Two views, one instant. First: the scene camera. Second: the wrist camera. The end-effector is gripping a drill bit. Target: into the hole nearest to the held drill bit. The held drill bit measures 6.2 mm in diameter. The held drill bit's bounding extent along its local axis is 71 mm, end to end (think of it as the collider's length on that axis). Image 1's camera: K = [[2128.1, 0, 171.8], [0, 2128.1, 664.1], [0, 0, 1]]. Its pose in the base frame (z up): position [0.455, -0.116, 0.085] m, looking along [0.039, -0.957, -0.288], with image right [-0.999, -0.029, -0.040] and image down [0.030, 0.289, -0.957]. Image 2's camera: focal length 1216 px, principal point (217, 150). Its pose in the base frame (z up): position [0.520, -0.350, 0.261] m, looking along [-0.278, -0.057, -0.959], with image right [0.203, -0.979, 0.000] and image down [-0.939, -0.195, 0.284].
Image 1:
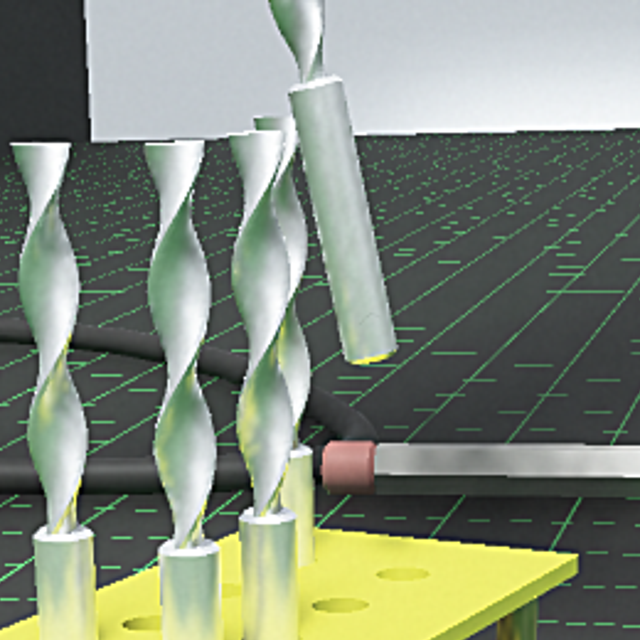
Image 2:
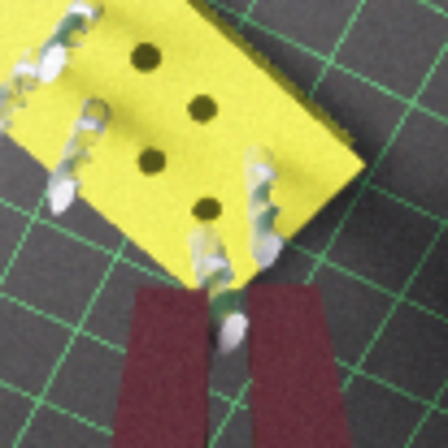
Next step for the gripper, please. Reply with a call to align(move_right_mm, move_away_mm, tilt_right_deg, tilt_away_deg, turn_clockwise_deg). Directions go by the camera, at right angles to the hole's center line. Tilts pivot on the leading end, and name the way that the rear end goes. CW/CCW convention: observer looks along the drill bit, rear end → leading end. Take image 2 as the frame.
align(0.2, 3.5, -3, 11, 0)
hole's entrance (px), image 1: (402, 574)
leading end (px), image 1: (372, 358)
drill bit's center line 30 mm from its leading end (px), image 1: (317, 99)
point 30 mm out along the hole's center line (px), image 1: (400, 324)
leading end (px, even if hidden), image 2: (205, 239)
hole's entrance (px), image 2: (207, 210)
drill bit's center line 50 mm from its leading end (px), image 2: (221, 298)
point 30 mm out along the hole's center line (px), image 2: (205, 263)
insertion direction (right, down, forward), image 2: [0.00, -0.28, 0.96]
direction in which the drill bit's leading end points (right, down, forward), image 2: [-0.06, -0.10, 0.99]
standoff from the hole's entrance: 26 mm
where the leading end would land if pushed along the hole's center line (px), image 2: (206, 195)
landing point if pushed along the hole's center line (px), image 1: (375, 576)
